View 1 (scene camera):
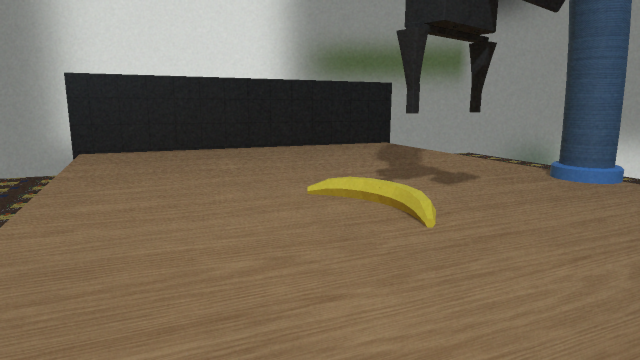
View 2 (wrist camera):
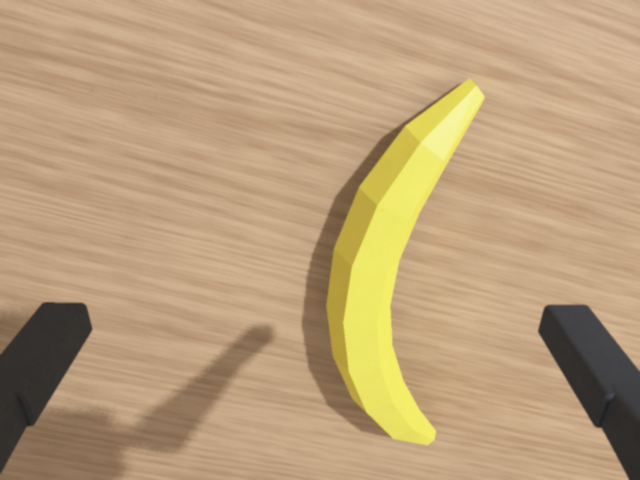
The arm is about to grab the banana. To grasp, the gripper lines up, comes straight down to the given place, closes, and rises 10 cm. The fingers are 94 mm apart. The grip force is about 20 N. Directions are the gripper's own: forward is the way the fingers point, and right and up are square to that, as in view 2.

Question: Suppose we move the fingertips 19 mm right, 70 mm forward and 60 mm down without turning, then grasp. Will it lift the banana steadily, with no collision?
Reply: No.
